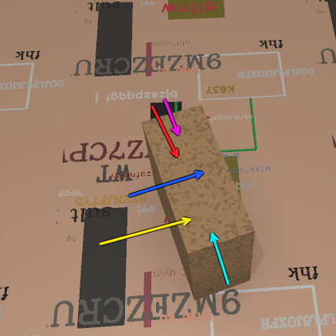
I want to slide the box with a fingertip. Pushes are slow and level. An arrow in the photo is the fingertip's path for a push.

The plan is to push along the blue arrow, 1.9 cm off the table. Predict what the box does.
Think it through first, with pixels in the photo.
The push goes from [129, 195] to [202, 172].
In the photo, it goes mostly right.
The center of mass is at [197, 204]. Projected to the push's height, it's at [199, 218].
The push's line passes above the center of mass.
Pushing right, above the center of mass, turns it clockwise.
Answer: It slides, and turns clockwise by about 40° (seen from above).
